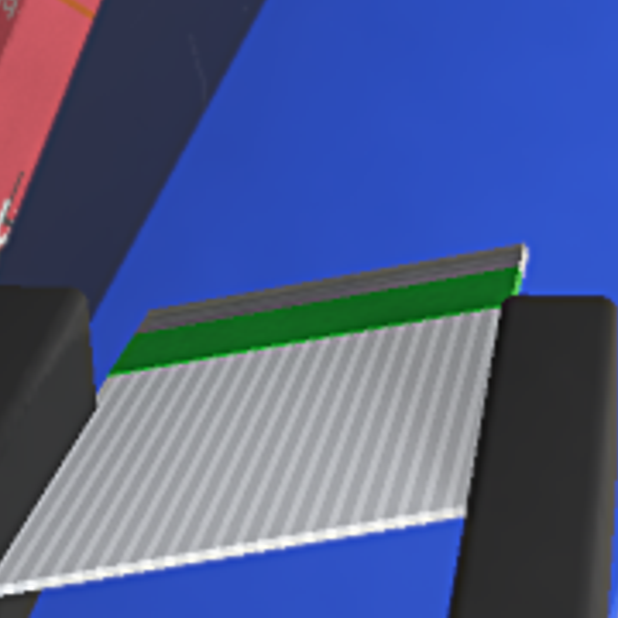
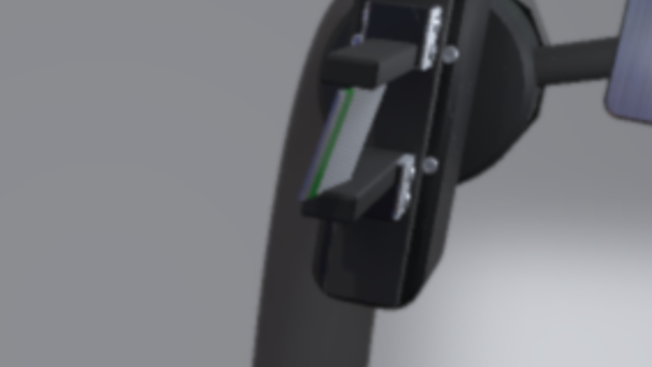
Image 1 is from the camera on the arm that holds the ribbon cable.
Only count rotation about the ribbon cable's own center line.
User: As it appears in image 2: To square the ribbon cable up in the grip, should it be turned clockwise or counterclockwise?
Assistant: Counterclockwise

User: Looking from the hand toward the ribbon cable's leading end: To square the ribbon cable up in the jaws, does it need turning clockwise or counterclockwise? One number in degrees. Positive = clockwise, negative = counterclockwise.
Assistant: 11.8

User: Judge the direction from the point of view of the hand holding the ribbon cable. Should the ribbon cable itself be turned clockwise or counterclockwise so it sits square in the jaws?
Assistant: Clockwise

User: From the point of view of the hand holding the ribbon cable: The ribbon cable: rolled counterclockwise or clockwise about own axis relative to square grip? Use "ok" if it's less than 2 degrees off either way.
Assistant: Counterclockwise
